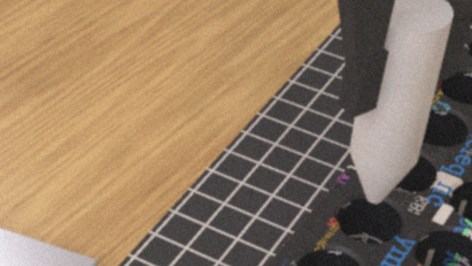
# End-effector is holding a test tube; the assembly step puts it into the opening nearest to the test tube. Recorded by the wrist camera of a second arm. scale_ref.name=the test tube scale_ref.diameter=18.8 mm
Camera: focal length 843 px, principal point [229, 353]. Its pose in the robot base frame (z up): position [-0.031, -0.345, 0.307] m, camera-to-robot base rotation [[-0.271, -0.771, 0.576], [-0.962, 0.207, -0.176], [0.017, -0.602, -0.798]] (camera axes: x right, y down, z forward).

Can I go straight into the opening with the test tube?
Yes. It's lined up and straight, so slide it straight in.

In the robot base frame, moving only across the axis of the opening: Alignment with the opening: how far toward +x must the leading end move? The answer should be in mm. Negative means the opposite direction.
0

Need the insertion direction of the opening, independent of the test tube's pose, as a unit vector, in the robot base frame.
[0.00, 0.00, -1.00]

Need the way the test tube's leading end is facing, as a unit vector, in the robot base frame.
[0.00, 0.00, -1.00]

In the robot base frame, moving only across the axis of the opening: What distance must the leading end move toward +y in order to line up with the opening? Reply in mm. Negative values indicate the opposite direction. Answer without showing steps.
0

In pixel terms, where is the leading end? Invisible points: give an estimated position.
[374, 197]

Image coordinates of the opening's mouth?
[370, 217]

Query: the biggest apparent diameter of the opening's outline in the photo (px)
66 px

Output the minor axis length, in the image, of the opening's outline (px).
45 px

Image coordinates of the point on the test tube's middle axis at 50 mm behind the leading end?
[406, 43]

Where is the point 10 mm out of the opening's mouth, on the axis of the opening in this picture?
[375, 192]

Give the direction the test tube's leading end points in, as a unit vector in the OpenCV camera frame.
[-0.01, 0.60, 0.80]

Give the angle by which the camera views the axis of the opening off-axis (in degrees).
47°

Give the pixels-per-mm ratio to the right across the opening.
3.4

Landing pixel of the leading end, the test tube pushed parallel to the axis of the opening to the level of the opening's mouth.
[370, 217]

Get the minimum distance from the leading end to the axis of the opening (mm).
0 mm
